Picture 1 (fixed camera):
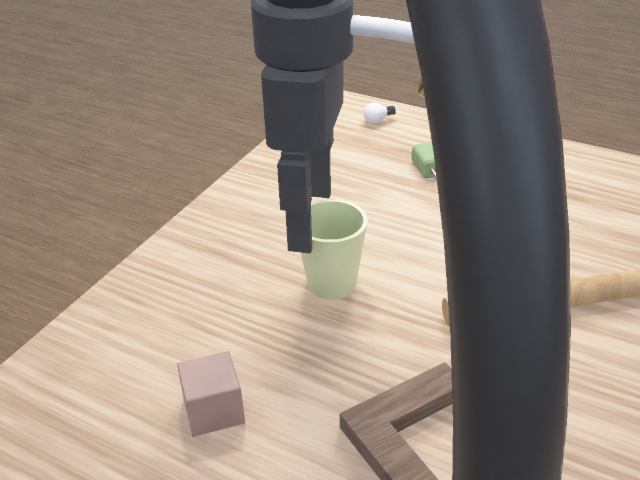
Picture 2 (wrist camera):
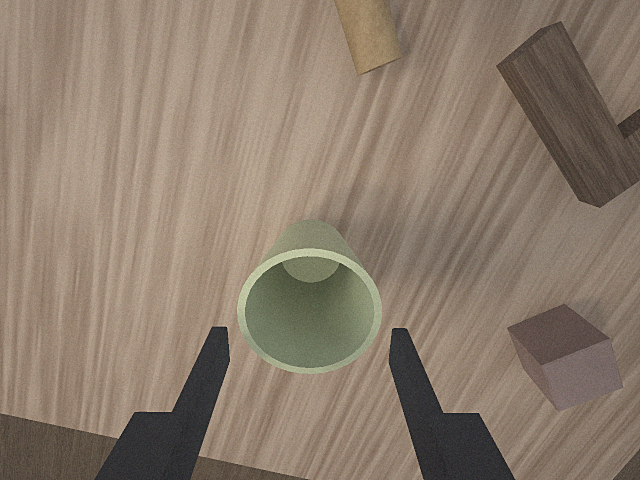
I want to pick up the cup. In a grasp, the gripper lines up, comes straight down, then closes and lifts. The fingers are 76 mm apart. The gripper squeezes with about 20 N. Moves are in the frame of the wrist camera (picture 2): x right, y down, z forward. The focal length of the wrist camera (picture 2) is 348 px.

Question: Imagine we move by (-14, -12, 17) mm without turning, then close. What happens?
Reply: A finger hits the cup on the way in.

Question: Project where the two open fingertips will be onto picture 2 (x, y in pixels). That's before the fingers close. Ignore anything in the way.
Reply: (211, 310) and (356, 312)

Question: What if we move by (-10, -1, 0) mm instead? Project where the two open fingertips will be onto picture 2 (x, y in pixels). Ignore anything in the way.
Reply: (207, 340) and (367, 342)

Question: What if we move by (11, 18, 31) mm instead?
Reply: (263, 358) and (397, 359)

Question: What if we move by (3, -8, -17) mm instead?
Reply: (225, 334) and (403, 336)
